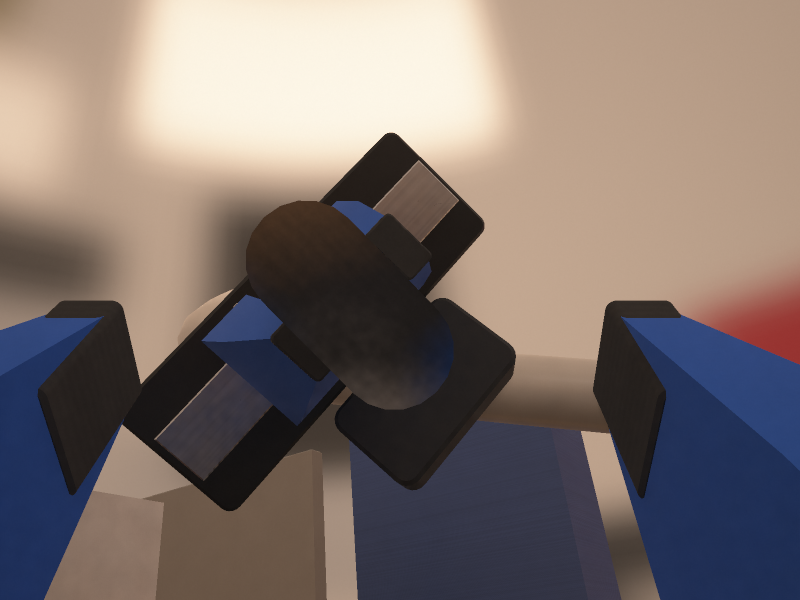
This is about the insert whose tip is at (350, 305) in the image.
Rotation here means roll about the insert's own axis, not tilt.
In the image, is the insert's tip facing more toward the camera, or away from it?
toward
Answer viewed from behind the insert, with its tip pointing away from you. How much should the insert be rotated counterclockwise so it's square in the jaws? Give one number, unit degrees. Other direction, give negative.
-3
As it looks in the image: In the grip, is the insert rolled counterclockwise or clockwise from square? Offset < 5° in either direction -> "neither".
neither
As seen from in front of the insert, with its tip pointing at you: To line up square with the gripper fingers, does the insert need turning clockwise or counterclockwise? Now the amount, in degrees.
counterclockwise, 3°
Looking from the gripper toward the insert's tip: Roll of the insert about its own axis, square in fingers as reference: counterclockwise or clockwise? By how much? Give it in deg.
counterclockwise, 3°
